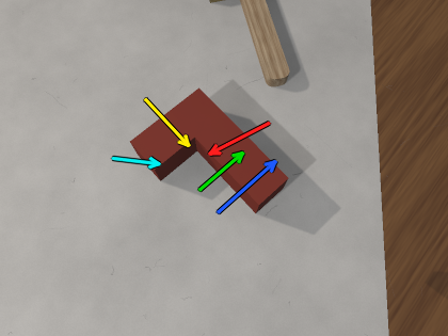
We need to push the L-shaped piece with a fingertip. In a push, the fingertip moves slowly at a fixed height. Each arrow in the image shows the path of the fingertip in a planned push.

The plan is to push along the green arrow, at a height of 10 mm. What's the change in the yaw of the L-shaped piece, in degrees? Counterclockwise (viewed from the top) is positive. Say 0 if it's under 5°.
20
